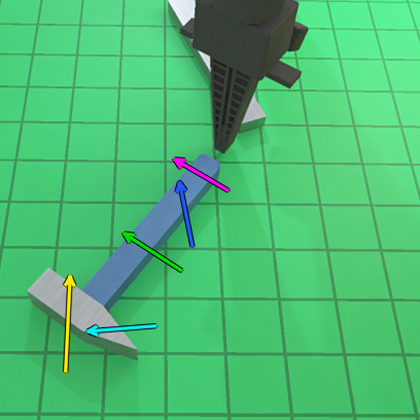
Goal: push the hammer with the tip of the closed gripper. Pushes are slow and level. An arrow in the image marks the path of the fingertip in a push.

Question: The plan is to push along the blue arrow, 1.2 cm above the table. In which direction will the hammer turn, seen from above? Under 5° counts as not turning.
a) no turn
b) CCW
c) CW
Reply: b
